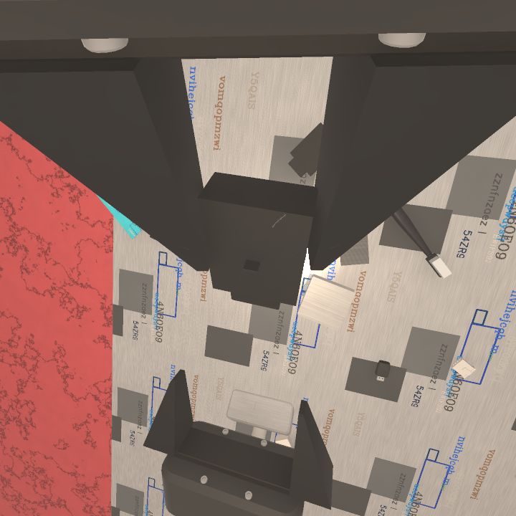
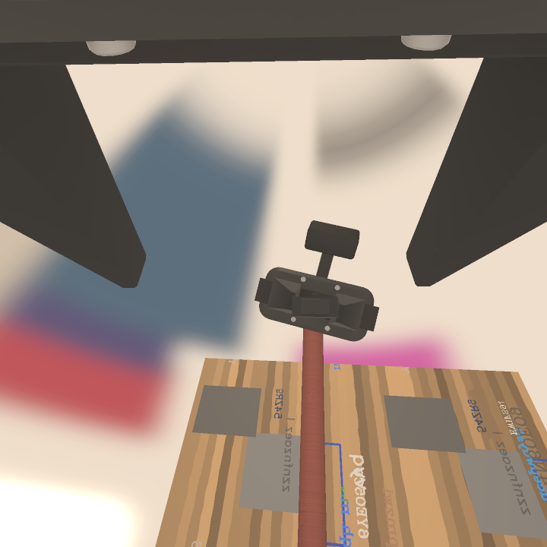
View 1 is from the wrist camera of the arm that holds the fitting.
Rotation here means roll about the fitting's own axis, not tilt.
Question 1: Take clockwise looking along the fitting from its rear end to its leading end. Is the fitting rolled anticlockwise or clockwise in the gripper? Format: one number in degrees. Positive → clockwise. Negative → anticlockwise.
14
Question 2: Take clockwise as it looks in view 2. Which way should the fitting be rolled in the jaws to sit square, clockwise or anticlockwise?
clockwise
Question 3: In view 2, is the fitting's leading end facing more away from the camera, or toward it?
toward
